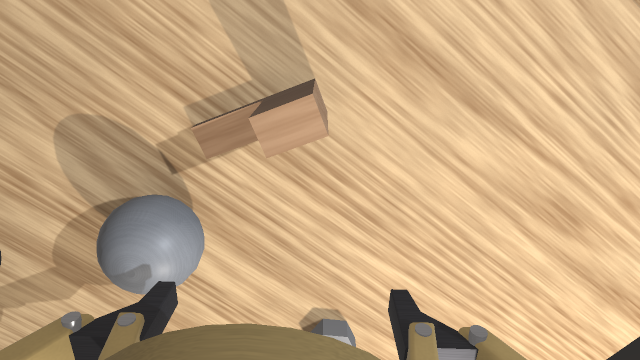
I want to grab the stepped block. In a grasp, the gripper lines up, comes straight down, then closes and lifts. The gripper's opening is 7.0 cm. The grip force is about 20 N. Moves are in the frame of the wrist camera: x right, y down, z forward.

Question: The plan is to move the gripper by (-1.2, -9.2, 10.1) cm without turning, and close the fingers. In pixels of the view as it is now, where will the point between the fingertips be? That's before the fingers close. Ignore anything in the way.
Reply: (279, 91)

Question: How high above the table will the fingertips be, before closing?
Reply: 4.9 cm

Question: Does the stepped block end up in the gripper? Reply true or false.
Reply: false

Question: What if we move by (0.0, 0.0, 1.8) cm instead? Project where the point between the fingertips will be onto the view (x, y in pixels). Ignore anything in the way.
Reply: (287, 282)

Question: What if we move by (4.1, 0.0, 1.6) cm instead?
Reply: (396, 283)
